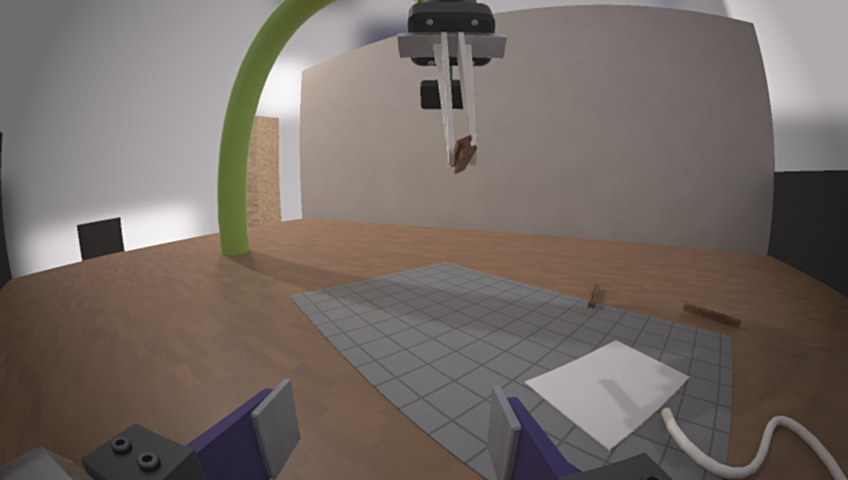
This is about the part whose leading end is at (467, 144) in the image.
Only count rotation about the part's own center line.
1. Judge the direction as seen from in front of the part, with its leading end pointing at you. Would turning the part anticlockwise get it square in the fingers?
no

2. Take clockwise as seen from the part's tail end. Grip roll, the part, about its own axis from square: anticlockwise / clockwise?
clockwise
